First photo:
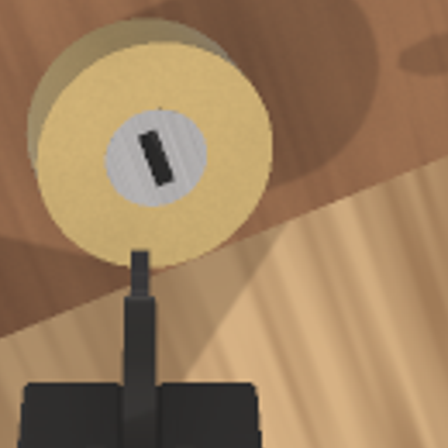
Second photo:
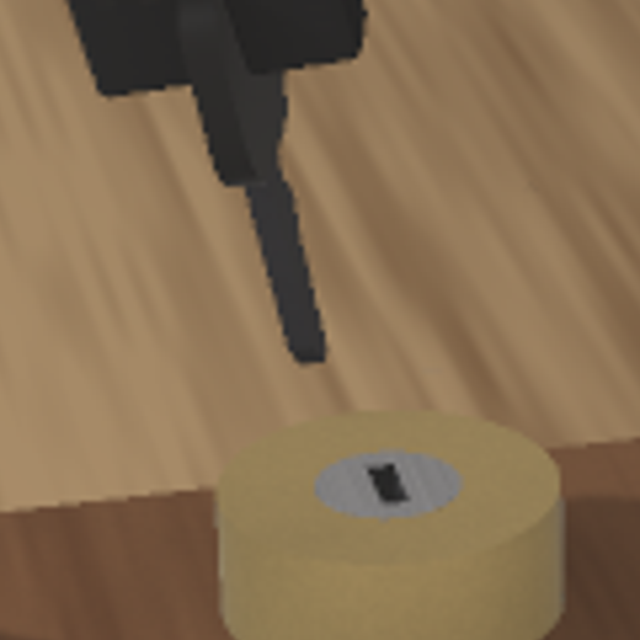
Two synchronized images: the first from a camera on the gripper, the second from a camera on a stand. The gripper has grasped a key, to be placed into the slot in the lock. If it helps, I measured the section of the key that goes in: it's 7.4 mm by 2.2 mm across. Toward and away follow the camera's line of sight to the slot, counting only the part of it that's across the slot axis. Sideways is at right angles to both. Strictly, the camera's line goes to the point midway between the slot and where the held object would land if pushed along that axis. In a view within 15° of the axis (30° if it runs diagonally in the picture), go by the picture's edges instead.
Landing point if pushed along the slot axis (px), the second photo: (321, 516)
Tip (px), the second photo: (314, 357)
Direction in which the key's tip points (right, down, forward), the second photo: [0.24, 0.91, 0.33]
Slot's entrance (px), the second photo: (387, 484)
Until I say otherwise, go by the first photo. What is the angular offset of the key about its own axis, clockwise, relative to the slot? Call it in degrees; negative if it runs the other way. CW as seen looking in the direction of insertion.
19
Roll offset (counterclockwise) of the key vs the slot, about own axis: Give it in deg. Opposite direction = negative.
-19
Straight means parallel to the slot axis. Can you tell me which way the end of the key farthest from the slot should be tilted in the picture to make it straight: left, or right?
Right
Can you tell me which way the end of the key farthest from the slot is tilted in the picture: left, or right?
Left
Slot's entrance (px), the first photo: (156, 158)
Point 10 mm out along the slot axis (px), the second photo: (383, 383)
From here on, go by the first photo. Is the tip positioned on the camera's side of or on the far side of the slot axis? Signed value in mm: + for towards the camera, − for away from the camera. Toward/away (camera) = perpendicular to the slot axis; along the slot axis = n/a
-4.1
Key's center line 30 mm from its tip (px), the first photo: (140, 408)
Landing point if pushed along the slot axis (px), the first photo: (118, 209)
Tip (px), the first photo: (140, 258)
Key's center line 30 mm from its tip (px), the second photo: (232, 54)
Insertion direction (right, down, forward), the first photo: [-0.18, -0.32, 0.93]
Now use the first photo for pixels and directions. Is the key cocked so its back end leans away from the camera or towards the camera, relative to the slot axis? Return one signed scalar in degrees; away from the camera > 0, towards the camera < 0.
1
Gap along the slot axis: 15.4 mm
